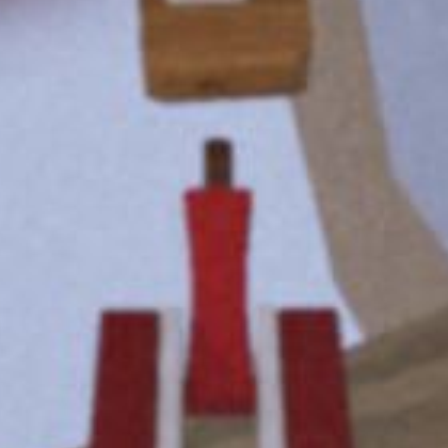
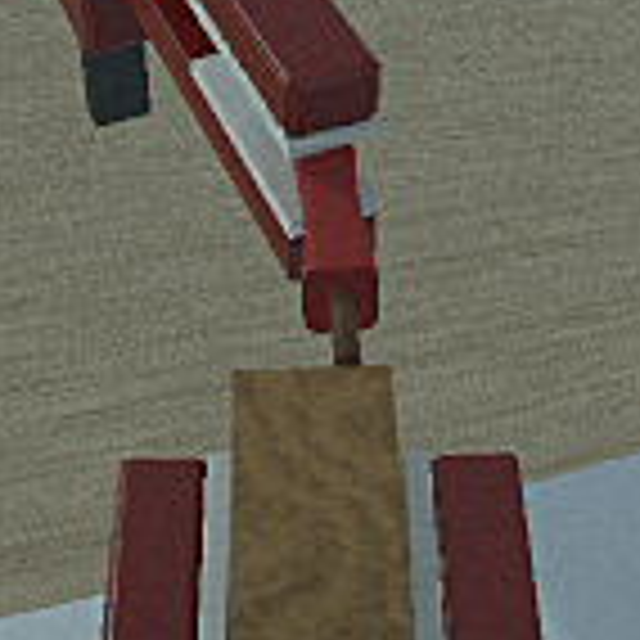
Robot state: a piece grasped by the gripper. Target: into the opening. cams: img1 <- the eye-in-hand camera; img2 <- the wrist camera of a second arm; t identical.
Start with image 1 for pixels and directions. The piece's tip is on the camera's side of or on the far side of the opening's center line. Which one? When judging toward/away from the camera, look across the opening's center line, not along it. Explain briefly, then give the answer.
Image 1: tip at x=217, y=142, opening at x=213, y=86
Image 2: tip at x=348, y=367, opening at x=312, y=419
Let g be the gap along the axis, d the offset away from image 1's camera, and s the offset to the right in image 1
s ≈ 0.0 mm
In image 1 it looks 6.7 mm out along the axis: 0.85 g + 0.53 d = 6.7
In image 2 it looks 3.2 mm across the axis (right is positive): 1.0 d - 0.05 s = 3.2
Solving: g = 5.9 mm, d = 3.2 mm
Final answer: Far side
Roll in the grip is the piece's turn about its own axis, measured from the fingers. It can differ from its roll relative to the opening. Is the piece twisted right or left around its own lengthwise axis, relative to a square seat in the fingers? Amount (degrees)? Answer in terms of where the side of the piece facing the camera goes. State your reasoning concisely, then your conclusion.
Across its tip, its midline runs from x=202, y=142 to x=232, y=142
Square in the fingers, that would run from x=202, y=142 to x=232, y=142
So it's rolled about 0°
Final answer: 0 degrees
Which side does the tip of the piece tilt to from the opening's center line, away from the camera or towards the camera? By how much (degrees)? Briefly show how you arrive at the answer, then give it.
Tip at x=217, y=142
30 mm back along its center line: x=220, y=384
If it were straight, that would be at x=236, y=386
The difference has a component of 3.2 px towards the camera
At about 2.53 px/mm, that's 3.2 / 2.53 = 1.3 mm
Its tail end leans asin(1.3 / 30) = 2° that way, so its tip points away from the camera
Final answer: Away, 2 degrees
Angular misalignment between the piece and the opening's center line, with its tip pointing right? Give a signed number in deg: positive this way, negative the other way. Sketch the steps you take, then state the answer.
Tip at x=217, y=142
30 mm back along its center line: x=220, y=384
If it were straight, that would be at x=236, y=386
The difference has a component of 15.7 px left
At about 9.37 px/mm, that's 15.7 / 9.37 = 1.7 mm
Its tail end leans asin(1.7 / 30) = 3° that way, so its tip points right
Final answer: 3
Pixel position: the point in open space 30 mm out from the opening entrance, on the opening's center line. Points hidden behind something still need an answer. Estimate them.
x=231, y=325
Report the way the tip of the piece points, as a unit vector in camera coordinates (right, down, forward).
[-0.03, -0.85, 0.53]
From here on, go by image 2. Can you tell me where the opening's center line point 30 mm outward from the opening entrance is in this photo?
x=304, y=189
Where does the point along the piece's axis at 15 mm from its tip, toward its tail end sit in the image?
x=334, y=244
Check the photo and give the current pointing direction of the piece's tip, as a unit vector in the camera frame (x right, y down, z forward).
[0.09, 0.66, -0.74]
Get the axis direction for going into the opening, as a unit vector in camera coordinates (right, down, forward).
[0.05, 0.62, -0.78]
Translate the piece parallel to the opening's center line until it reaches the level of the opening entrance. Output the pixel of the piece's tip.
x=352, y=419
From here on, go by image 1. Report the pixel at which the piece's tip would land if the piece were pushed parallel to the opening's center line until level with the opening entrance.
x=214, y=100
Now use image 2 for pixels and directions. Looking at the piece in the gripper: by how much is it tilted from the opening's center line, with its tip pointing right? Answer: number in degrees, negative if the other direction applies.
2
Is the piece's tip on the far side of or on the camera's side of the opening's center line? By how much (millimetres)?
Far side, 0.2 mm
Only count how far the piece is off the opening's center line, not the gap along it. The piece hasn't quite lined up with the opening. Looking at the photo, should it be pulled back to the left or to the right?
It should be pulled back to the left.
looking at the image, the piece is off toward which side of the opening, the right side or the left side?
the right side
